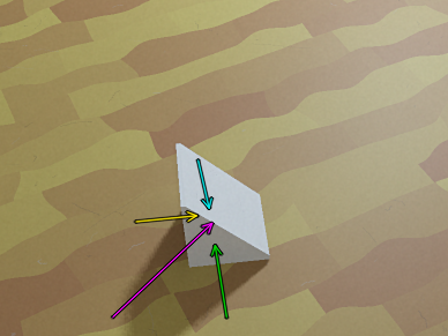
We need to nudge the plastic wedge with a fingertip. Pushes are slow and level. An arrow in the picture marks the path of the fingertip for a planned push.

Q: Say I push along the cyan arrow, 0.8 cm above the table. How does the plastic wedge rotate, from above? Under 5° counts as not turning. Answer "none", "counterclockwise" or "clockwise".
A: none
